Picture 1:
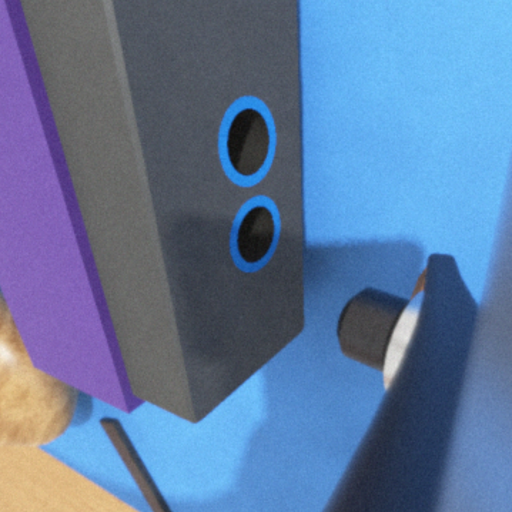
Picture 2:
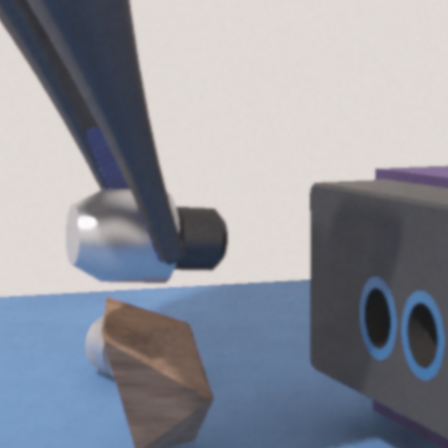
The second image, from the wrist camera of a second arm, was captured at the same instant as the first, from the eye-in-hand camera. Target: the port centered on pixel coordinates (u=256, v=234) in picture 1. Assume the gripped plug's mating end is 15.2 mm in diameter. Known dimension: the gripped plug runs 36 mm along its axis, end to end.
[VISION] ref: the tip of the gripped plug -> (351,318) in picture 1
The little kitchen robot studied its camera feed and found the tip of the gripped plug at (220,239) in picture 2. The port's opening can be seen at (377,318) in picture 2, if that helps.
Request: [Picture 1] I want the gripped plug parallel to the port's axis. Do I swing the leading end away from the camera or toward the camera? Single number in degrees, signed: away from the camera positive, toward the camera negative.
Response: -5
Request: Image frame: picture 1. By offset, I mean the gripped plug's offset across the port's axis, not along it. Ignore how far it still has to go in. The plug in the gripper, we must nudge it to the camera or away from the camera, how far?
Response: Away from the camera, 18.7 mm.
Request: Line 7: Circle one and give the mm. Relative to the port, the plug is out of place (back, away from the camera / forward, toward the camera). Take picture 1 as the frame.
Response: Forward, toward the camera, 18.7 mm
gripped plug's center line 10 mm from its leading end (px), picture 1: (394,335)
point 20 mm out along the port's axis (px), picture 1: (319,252)
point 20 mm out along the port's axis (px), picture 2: (305,324)
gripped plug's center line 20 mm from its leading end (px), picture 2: (140,237)
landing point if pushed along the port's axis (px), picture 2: (378,230)
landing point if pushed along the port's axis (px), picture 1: (195,267)
